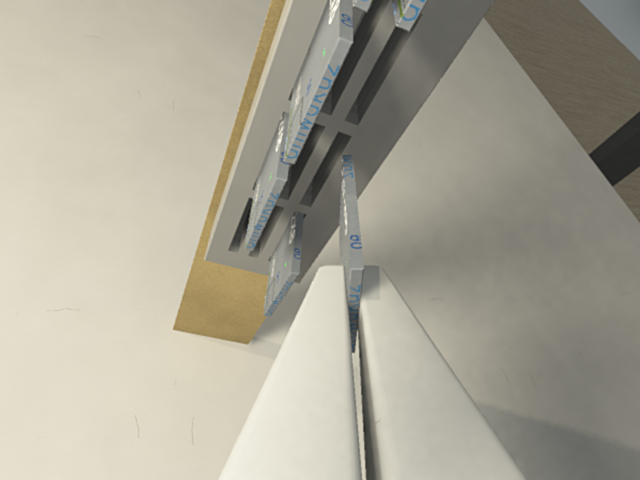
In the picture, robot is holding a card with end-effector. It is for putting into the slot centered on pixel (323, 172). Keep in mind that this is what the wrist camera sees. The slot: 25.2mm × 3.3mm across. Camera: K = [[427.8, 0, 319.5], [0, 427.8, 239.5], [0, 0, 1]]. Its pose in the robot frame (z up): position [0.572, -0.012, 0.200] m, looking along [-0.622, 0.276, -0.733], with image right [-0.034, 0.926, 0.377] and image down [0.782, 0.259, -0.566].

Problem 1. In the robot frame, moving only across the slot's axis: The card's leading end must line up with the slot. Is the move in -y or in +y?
-y
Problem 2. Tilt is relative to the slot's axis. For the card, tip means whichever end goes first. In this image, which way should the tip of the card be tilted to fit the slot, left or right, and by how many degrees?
Right, 2 degrees
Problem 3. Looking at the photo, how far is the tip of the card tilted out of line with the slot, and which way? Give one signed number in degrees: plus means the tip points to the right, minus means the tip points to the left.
-2°
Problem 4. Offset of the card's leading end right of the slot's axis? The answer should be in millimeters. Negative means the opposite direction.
5.2
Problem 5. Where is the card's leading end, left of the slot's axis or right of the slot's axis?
right
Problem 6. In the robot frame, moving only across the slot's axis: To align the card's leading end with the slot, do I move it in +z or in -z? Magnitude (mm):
-z, 2.5 mm
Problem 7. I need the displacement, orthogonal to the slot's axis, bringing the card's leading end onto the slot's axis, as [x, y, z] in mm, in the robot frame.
[0.0, -4.6, -2.5]
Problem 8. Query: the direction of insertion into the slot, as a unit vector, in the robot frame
[-1.00, 0.00, 0.00]
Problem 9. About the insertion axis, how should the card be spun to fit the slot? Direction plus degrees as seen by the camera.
CW 22°
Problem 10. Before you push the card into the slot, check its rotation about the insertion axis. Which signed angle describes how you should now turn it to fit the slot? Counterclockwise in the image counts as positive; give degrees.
-22°
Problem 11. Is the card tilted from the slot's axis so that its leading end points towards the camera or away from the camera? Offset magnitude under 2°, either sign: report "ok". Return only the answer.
away
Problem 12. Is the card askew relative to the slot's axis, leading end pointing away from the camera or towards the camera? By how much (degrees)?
away, 8°
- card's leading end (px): (345, 200)
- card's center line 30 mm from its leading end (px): (352, 306)
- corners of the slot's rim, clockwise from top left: (338, 131), (351, 136), (310, 207), (299, 203)
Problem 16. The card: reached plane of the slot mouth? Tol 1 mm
no
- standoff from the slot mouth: 9.4 mm
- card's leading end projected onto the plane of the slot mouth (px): (344, 171)
